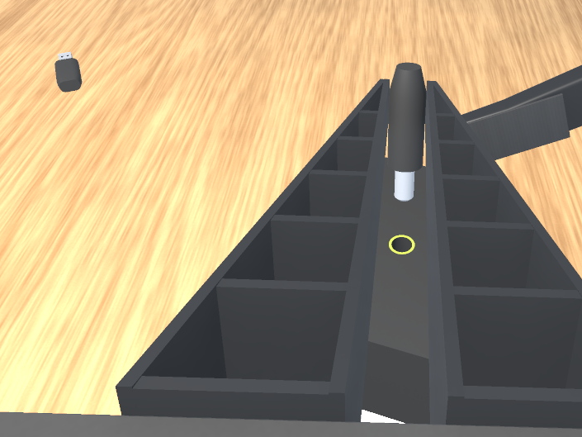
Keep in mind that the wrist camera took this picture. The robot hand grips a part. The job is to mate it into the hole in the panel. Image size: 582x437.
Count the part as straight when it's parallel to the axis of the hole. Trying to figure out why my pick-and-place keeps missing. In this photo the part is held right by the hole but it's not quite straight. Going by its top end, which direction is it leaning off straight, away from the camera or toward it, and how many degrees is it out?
Away from the camera, 11°
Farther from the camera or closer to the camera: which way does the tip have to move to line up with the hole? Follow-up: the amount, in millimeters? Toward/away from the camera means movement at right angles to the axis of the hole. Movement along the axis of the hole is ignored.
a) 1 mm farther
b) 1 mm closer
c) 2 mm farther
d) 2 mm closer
d
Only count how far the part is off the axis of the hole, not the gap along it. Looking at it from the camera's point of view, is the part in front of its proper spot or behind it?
behind
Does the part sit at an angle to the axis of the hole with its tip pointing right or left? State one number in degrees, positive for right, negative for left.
1
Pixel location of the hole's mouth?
(401, 244)
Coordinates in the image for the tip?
(403, 197)
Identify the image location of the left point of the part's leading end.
(397, 197)
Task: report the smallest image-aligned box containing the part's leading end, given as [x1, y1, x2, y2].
[397, 194, 410, 201]
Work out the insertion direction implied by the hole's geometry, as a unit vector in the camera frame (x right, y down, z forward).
[-0.05, 0.81, 0.59]
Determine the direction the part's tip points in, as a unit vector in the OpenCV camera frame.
[-0.04, 0.91, 0.42]
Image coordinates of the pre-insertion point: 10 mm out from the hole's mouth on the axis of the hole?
(402, 220)
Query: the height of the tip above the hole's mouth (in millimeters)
17
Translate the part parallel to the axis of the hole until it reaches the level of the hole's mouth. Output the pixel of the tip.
(401, 239)
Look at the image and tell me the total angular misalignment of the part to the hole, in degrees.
11
